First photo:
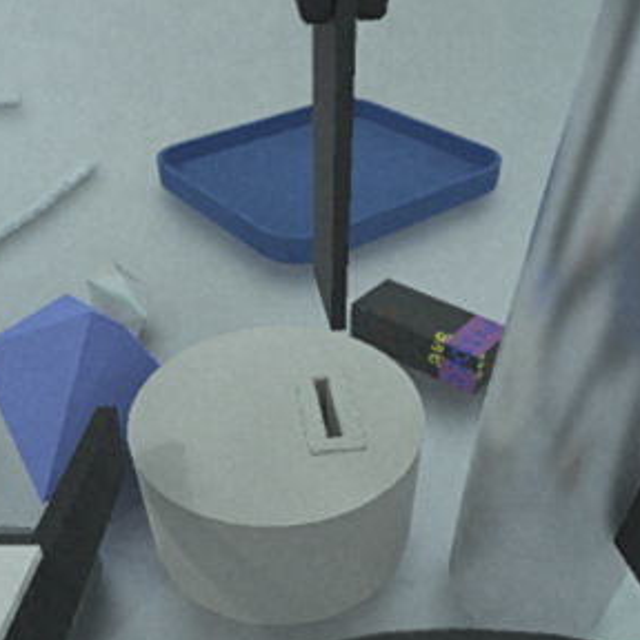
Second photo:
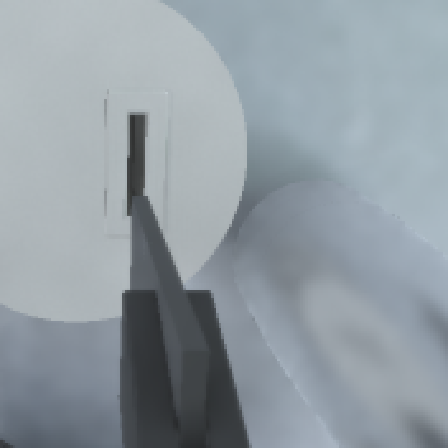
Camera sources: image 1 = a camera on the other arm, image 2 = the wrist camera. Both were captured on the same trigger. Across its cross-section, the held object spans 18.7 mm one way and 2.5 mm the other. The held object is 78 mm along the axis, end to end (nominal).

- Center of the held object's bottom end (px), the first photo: (328, 301)
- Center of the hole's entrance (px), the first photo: (327, 405)
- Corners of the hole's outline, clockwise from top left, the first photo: (313, 378), (327, 376), (343, 434), (327, 436)
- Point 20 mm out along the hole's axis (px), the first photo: (328, 329)
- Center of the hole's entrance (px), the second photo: (136, 166)
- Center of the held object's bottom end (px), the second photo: (138, 252)
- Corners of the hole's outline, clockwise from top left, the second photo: (128, 113), (146, 113), (143, 216), (126, 216)
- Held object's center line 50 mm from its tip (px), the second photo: (166, 351)
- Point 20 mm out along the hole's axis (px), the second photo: (144, 185)
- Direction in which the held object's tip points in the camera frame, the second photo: [-0.01, -0.31, 0.95]
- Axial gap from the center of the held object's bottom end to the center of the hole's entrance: 32.4 mm
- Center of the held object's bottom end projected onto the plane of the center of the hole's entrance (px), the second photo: (127, 212)
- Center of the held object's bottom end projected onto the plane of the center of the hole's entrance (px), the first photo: (327, 433)
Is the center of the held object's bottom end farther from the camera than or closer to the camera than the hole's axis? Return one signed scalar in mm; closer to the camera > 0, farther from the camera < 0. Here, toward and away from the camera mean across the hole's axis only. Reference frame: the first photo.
9.1
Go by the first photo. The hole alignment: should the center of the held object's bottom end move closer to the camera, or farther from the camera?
Farther
